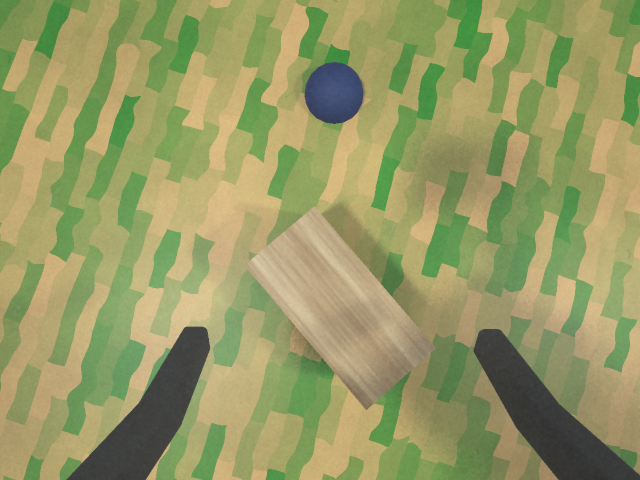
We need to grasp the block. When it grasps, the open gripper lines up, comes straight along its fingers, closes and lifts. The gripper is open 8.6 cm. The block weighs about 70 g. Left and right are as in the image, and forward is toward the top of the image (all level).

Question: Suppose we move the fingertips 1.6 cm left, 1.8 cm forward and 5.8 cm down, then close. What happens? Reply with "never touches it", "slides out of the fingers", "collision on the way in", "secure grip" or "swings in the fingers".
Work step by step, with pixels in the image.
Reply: Open fingertips: (212, 275) and (388, 277)
Their height above the table: 1.3 cm
Way in: a finger hits the block at (415, 331).
Answer: collision on the way in
